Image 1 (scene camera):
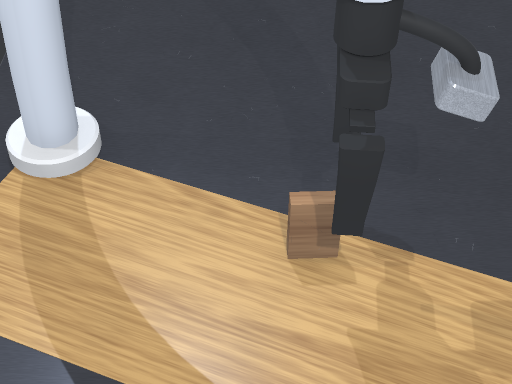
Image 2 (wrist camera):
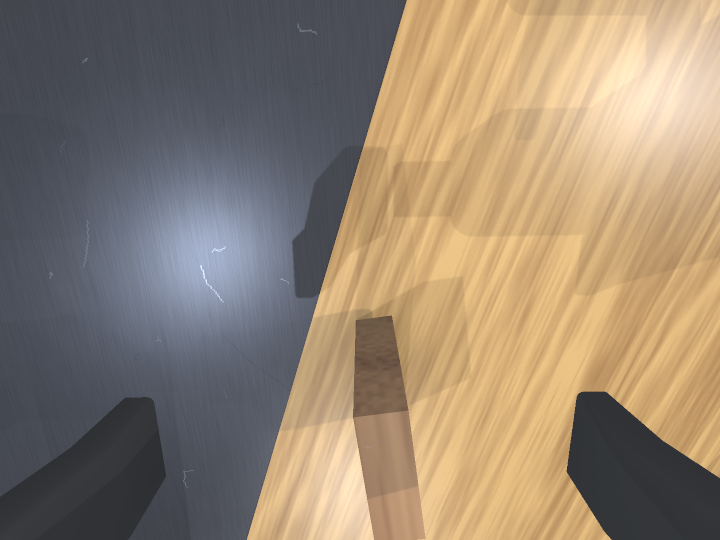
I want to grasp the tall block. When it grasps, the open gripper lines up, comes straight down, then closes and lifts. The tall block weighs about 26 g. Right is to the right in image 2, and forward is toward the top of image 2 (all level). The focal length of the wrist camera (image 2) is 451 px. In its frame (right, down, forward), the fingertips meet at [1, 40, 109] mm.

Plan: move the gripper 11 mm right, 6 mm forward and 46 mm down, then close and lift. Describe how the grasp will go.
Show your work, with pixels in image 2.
Open fingertips: [249, 336] and [544, 332]
Their height above the table: 32 mm
Way in: clear.
The fingers overlap it by 35 mm from their tips.
Width at the pads: 15 mm
Once gripped, the pads press on it head-on.
Weight: about 26 g
Center of mass: [384, 411], 21 mm horizontally from the middle of where it's gripped
The pads can hold that.
Answer: It's held firmly, and lifts cleanly.
